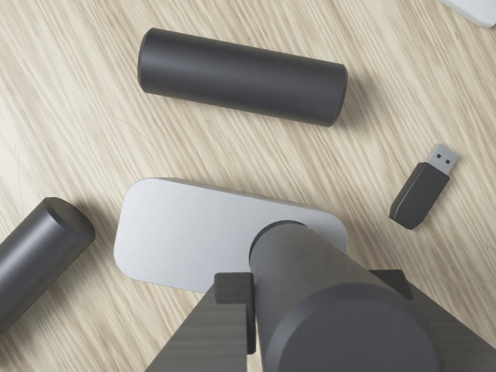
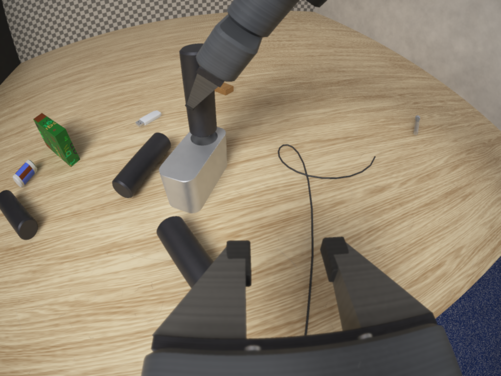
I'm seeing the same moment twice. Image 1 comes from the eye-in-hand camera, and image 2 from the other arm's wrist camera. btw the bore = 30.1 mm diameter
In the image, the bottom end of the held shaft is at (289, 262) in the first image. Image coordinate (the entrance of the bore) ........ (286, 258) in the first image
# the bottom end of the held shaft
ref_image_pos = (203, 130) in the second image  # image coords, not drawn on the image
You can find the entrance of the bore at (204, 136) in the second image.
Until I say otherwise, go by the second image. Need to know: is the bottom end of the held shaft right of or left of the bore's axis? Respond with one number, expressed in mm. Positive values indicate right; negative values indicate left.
0
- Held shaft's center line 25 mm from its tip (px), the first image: (299, 278)
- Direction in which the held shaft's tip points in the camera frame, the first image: [-0.02, -0.02, 1.00]
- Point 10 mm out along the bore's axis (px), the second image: (203, 129)
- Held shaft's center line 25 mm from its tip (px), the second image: (201, 110)
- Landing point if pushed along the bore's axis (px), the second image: (204, 136)
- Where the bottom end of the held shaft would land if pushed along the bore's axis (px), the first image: (287, 258)
